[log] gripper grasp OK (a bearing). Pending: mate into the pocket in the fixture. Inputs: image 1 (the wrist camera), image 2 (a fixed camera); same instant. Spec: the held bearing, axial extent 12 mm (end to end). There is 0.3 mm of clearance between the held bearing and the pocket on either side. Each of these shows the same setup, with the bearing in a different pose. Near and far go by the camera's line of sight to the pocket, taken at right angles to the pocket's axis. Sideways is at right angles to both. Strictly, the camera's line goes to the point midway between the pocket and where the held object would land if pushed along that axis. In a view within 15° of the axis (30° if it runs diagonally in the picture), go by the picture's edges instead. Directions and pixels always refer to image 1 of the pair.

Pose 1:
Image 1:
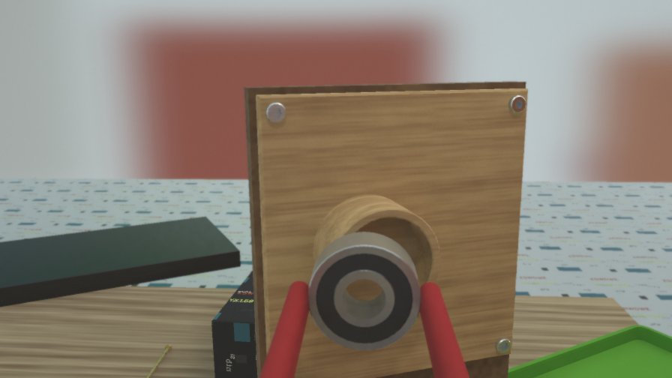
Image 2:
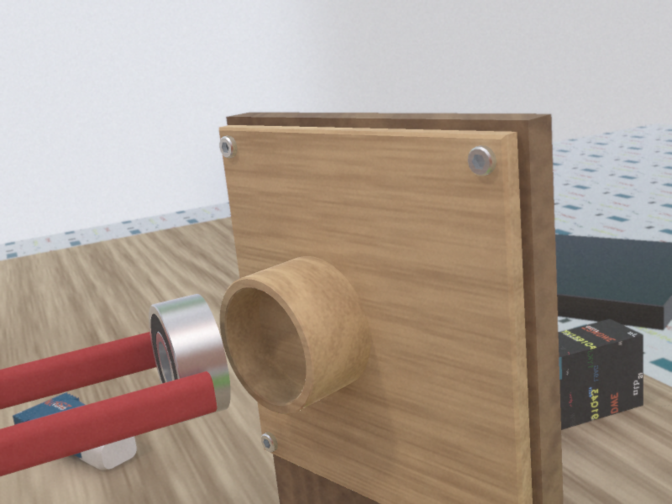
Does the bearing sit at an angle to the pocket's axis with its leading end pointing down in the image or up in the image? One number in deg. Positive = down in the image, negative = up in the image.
-1
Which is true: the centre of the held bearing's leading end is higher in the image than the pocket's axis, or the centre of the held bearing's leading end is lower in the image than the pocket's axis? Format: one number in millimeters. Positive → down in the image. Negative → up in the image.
0.5
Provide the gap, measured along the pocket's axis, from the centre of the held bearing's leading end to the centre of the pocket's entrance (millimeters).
9.5

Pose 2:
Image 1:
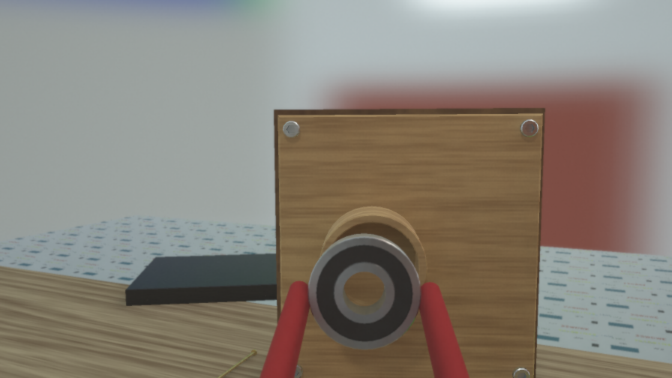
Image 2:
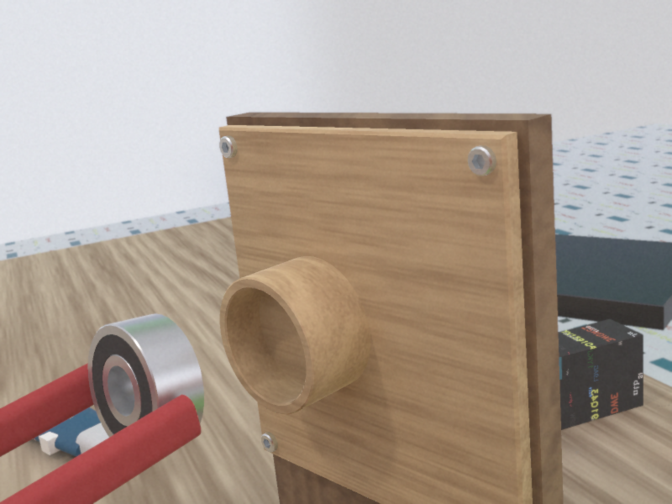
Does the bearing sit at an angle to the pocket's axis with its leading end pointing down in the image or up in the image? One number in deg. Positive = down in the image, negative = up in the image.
7
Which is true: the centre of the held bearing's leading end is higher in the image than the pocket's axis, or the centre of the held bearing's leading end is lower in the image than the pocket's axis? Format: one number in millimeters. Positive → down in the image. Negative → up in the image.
-1.6
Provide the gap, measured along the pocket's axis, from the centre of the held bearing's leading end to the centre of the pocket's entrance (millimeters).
28.6

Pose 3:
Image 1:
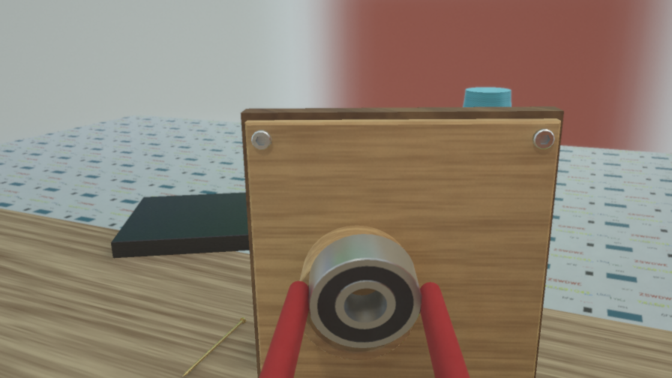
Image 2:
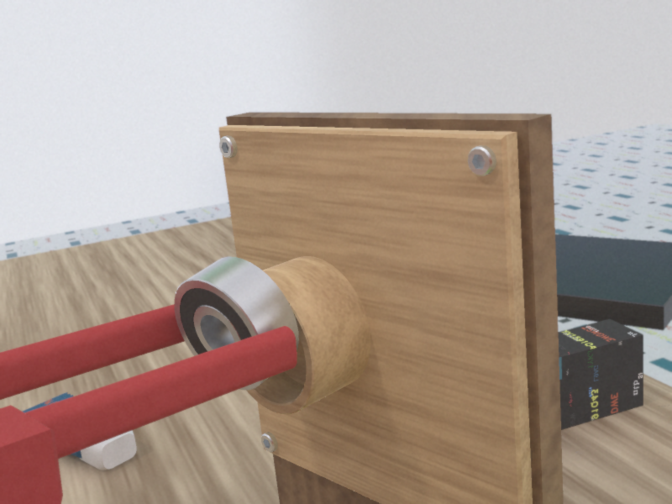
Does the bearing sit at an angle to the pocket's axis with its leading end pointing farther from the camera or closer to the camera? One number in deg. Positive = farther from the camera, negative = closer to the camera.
-10
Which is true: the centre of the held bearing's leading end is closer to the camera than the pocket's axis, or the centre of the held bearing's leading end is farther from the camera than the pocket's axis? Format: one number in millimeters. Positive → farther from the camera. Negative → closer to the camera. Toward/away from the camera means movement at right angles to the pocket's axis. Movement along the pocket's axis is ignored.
-11.6
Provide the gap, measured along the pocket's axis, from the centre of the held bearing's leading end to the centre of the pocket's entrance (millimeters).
3.6

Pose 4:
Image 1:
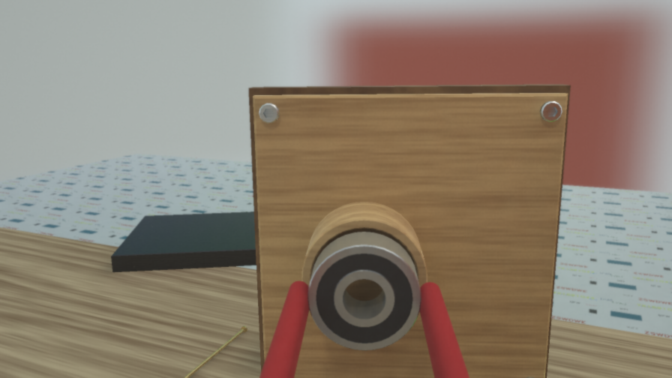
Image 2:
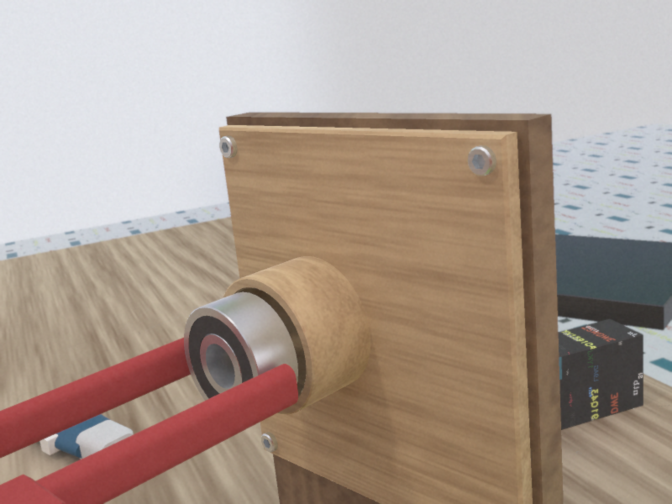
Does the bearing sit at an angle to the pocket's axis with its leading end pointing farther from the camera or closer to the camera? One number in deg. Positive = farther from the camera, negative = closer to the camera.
0
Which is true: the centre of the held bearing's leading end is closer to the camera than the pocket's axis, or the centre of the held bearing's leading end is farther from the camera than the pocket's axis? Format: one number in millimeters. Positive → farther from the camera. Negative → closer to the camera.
0.0
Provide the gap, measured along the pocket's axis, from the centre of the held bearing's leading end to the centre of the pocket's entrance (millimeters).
2.1

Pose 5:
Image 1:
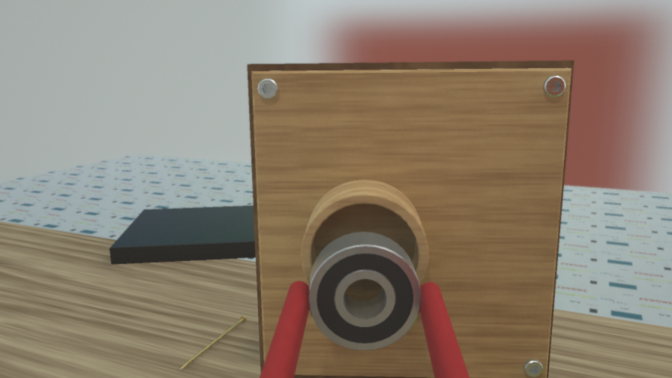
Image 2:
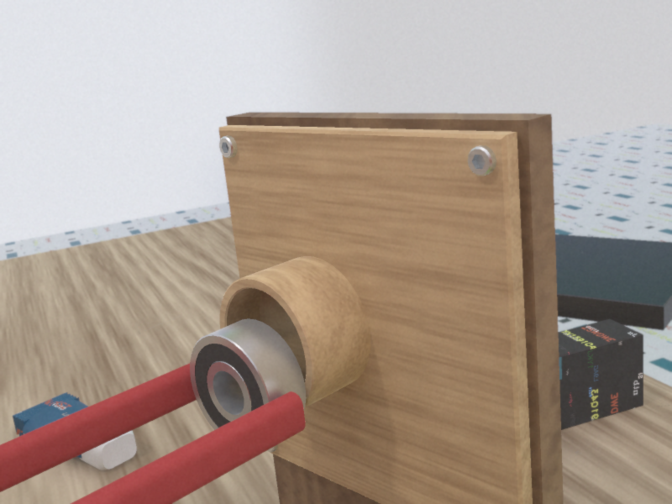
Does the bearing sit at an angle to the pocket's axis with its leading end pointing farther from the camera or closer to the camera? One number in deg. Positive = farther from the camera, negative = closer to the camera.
0
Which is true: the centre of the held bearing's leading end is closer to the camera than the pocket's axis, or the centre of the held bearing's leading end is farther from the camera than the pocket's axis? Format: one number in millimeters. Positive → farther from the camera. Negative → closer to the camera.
8.0
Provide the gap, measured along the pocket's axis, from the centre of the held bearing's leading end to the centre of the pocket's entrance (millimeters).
1.0

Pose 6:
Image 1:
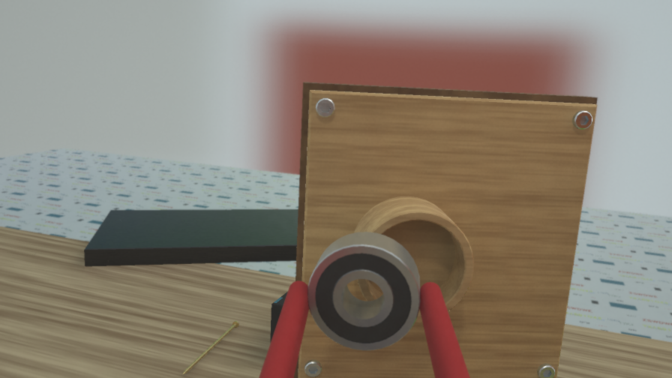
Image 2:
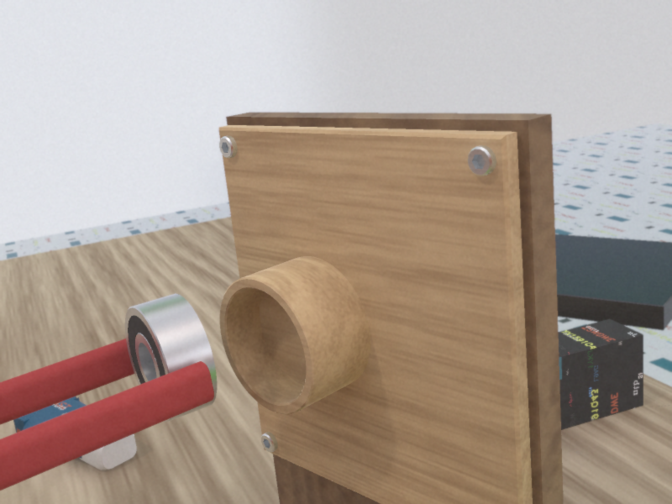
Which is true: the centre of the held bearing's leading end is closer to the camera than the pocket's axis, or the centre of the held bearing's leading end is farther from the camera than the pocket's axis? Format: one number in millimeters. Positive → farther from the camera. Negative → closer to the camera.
-7.2
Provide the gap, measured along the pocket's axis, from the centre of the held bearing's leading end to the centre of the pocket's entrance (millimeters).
11.7
